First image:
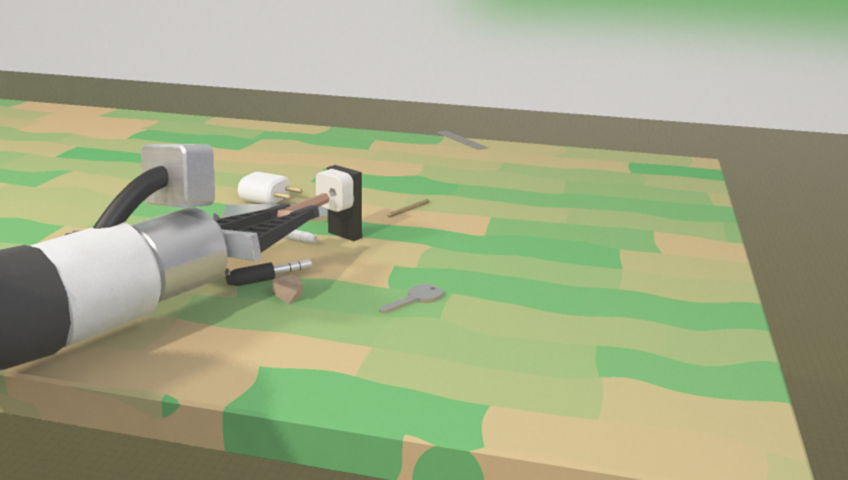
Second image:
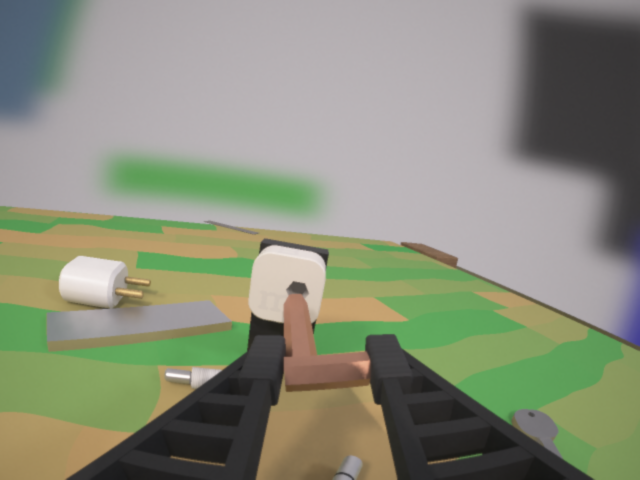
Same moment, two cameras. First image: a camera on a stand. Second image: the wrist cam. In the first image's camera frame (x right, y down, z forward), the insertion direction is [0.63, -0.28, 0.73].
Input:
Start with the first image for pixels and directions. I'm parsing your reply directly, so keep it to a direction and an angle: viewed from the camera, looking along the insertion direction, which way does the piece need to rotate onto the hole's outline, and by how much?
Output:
clockwise 11°

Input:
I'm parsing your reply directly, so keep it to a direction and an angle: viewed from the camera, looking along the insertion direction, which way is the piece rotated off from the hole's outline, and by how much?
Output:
counterclockwise 11°
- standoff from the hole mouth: 7.5 mm
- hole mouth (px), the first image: (332, 193)
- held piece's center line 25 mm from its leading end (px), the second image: (298, 333)
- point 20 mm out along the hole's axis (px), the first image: (314, 199)
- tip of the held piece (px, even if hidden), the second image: (295, 303)
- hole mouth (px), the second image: (297, 291)
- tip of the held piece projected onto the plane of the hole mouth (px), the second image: (296, 296)
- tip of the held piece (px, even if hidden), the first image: (325, 197)
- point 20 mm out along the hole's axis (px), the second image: (293, 311)

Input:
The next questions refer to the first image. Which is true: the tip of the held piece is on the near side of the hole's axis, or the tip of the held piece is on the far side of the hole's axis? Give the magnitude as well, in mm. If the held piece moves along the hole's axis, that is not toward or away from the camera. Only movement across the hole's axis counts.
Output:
0.8 mm to the far side

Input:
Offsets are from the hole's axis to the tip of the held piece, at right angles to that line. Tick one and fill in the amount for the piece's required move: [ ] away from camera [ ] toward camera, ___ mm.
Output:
Toward camera, 0.8 mm

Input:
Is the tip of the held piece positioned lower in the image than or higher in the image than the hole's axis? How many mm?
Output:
1.8 mm lower

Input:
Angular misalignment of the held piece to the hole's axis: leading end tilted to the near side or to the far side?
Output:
far side
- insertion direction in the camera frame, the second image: [0.01, -0.18, 0.98]
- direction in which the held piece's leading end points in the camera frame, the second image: [-0.10, -0.20, 0.97]
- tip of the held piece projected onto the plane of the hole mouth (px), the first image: (332, 195)

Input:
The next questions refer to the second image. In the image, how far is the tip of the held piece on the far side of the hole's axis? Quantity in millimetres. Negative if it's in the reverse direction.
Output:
1.9

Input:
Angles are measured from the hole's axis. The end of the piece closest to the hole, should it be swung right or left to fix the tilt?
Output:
It should be swung right.
